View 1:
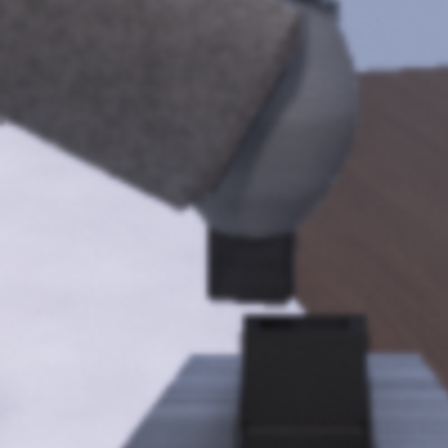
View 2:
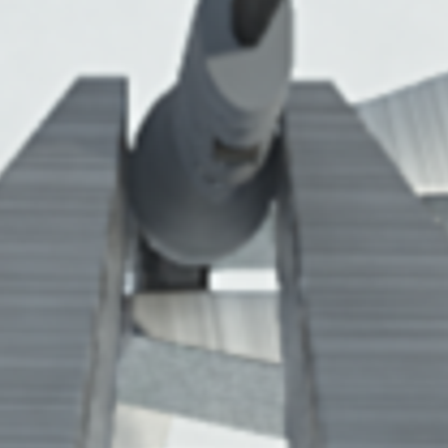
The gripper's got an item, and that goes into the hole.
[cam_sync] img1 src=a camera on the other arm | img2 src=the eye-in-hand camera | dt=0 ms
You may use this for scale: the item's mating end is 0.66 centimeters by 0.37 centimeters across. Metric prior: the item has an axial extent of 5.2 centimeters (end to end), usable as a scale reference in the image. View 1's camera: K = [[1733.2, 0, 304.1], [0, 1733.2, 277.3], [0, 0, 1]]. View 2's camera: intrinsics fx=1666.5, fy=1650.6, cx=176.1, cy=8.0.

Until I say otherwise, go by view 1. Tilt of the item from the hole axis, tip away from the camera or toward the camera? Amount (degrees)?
away, 7 deg

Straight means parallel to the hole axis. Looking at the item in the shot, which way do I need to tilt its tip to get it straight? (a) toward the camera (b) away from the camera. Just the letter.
a

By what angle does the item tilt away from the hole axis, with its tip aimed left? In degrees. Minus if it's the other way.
1

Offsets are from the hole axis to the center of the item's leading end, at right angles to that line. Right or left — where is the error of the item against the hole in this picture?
Left

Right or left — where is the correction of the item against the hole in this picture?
Right

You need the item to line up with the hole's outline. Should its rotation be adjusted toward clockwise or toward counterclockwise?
It should be adjusted toward counterclockwise.

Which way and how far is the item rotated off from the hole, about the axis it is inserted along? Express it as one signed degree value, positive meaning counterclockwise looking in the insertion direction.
-9°
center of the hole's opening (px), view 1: (304, 323)
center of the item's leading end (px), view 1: (251, 296)
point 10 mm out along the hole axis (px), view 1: (304, 197)
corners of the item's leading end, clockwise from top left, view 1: (214, 285), (296, 292), (289, 308), (204, 301)
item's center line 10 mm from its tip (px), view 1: (253, 172)
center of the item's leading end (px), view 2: (178, 253)
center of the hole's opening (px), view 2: (170, 224)
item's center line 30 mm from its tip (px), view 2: (231, 76)
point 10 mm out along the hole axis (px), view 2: (172, 175)
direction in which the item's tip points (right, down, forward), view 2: [-0.14, 0.59, 0.80]
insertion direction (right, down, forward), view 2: [-0.02, 0.56, 0.83]
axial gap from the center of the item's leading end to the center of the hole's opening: 2.2 mm
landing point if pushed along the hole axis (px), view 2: (177, 263)
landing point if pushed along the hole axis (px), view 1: (251, 324)

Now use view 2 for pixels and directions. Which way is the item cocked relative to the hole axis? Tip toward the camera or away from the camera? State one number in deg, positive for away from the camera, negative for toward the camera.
-3
